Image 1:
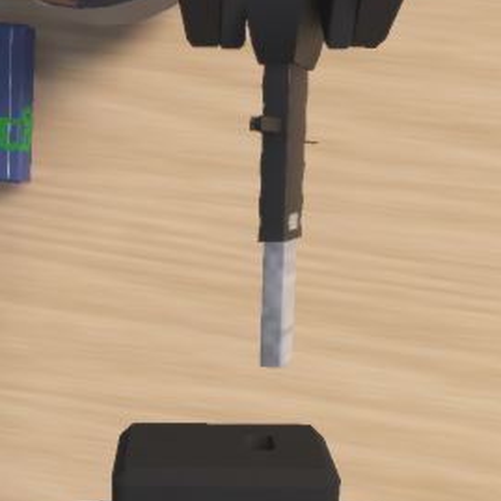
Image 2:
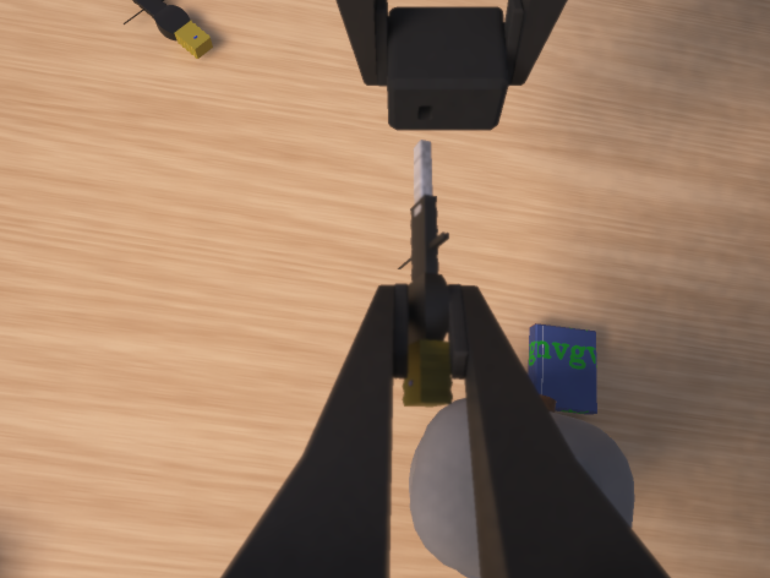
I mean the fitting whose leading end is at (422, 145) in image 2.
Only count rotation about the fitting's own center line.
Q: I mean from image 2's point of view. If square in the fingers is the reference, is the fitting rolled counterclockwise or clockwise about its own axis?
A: clockwise
